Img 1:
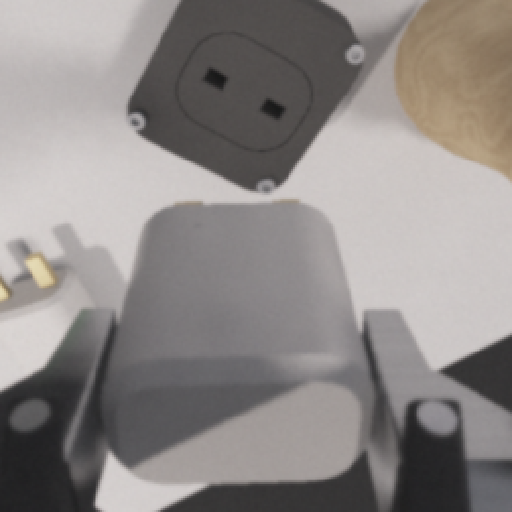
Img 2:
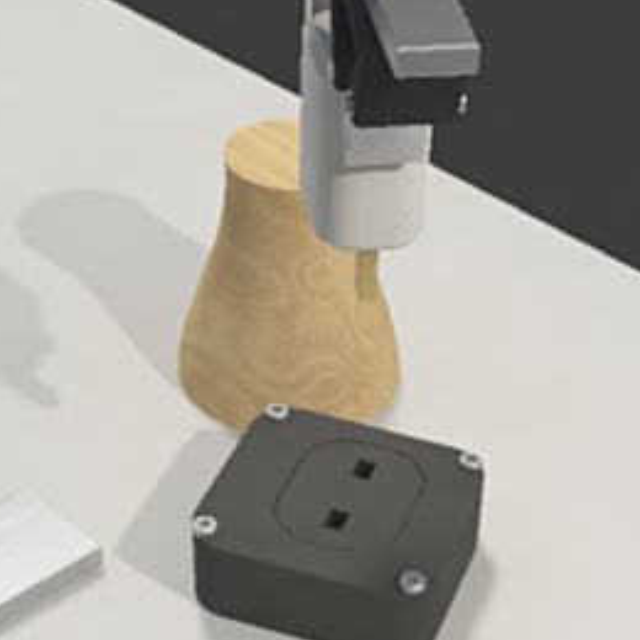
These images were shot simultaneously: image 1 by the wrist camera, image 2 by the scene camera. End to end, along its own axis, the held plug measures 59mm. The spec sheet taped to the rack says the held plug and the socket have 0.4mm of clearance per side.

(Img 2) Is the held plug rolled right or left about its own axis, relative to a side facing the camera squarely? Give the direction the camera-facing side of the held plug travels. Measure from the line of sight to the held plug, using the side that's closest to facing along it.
Right
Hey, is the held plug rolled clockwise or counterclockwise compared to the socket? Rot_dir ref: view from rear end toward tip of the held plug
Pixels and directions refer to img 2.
Counterclockwise
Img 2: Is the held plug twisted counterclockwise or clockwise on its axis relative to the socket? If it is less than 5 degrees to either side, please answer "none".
Counterclockwise
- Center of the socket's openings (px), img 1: [244, 94]
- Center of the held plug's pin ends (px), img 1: [237, 206]
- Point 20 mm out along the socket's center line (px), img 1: [242, 118]
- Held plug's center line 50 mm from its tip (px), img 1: [239, 385]
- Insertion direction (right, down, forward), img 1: [0.01, -0.43, 0.90]
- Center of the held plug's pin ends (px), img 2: [356, 271]
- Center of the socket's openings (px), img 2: [350, 493]
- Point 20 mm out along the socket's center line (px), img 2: [352, 436]
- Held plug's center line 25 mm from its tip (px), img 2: [361, 178]
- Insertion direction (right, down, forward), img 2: [-0.07, 0.72, 0.69]
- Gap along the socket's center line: 71.5 mm
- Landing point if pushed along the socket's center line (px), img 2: [348, 493]
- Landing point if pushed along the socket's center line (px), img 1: [244, 93]
